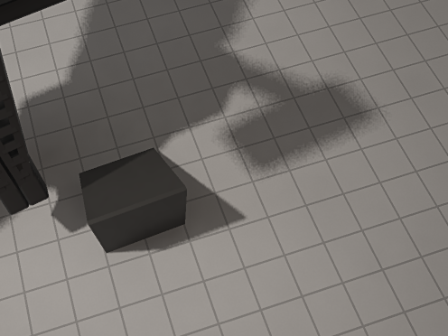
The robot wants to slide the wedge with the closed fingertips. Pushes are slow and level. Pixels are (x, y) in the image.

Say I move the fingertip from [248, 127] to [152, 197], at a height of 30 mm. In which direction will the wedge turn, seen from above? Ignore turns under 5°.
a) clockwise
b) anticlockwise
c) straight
a
